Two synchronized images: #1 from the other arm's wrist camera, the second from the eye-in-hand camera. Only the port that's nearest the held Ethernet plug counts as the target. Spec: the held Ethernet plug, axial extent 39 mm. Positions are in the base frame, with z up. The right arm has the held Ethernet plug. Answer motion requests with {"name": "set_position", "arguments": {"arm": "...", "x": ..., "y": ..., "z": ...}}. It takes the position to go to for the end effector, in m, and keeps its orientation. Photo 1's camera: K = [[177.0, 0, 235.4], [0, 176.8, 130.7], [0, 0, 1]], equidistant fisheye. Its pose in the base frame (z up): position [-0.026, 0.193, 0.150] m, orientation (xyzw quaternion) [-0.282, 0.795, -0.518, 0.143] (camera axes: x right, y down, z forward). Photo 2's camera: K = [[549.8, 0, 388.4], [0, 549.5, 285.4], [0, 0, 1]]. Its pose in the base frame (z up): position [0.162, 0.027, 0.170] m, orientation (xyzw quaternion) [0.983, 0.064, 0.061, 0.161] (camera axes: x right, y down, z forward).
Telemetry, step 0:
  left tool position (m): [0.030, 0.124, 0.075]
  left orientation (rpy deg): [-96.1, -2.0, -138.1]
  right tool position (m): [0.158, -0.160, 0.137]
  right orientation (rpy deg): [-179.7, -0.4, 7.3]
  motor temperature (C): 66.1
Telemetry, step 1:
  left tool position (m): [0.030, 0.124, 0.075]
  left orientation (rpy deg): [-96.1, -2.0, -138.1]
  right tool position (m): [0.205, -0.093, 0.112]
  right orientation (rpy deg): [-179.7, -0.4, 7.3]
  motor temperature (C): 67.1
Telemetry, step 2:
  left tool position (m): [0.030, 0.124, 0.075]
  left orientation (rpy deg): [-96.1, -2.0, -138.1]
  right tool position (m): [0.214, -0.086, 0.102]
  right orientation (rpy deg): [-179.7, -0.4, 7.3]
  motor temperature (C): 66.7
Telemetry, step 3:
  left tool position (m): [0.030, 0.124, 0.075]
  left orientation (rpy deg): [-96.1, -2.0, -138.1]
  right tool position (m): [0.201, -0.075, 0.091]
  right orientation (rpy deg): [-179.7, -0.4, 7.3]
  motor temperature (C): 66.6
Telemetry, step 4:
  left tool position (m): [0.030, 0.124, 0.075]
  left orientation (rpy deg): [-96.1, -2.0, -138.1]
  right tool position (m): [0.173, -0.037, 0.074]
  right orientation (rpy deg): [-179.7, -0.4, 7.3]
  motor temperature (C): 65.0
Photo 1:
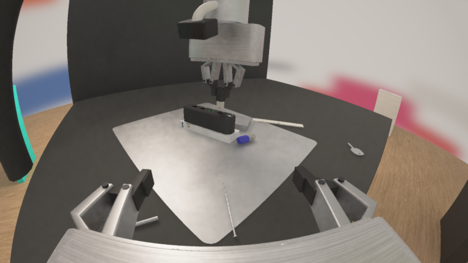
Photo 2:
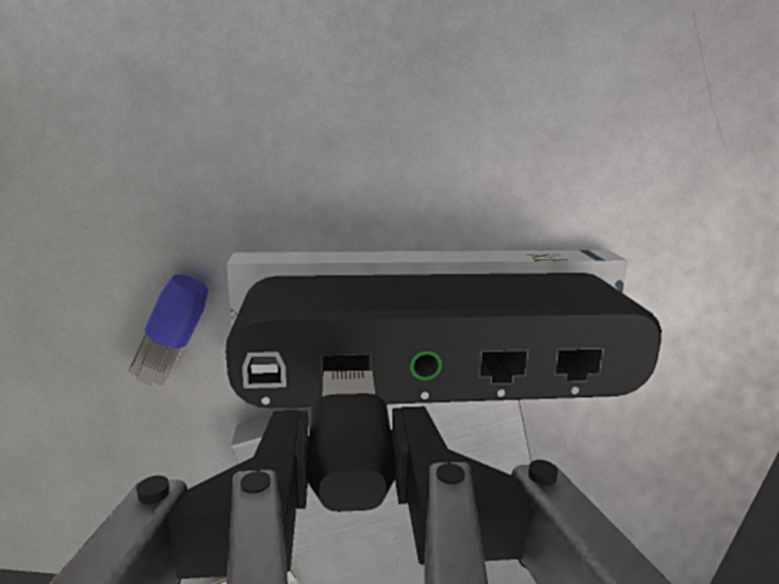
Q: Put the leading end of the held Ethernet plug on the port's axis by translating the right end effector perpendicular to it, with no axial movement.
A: {"name": "set_position", "arguments": {"arm": "right", "x": 0.173, "y": -0.037, "z": 0.074}}
